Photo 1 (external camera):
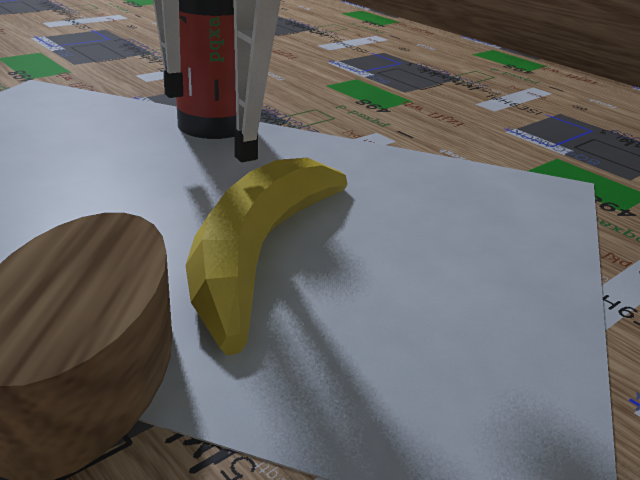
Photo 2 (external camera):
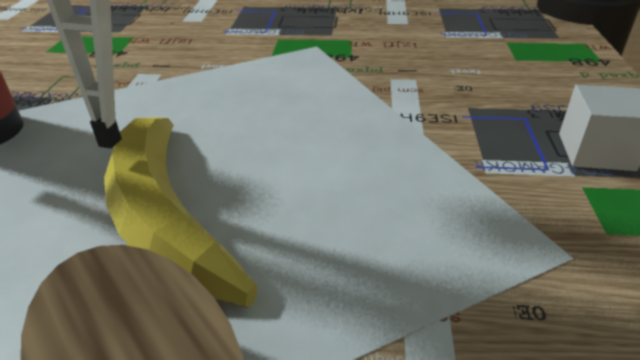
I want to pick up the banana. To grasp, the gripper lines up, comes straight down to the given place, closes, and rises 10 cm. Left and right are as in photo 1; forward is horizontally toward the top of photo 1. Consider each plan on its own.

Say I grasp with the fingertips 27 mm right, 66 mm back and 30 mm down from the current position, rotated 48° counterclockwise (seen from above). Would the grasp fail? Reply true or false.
false

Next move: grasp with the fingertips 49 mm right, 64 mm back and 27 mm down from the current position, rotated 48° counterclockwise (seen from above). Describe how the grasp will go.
It's held firmly, and lifts cleanly.

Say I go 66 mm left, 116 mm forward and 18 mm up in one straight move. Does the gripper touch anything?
No

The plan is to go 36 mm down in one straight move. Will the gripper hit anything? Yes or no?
Yes
